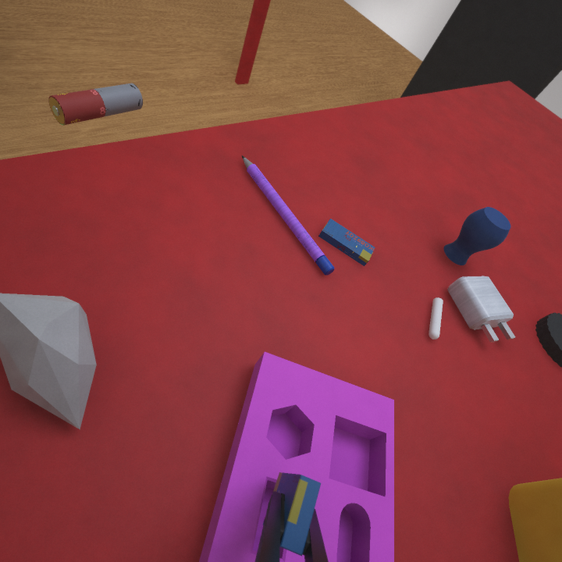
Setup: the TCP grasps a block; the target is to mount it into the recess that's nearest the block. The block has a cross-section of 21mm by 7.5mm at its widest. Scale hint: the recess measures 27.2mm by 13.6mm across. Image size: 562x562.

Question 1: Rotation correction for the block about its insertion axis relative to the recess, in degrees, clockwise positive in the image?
-5.3
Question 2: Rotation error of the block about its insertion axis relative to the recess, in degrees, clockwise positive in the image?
+5.3
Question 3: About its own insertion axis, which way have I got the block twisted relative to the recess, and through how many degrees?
Clockwise, through 5.3 degrees.
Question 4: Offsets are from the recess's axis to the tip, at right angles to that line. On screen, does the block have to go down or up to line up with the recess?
Down
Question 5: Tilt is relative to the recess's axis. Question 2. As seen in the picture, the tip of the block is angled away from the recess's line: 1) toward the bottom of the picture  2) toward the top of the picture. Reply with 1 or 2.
2
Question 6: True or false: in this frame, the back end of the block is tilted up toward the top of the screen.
False
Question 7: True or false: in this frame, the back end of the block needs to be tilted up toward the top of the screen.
True
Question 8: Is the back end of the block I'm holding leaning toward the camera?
Yes.
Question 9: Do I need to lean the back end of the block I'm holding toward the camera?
No.
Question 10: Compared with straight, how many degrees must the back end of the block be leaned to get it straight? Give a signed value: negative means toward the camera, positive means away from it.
+11.7°
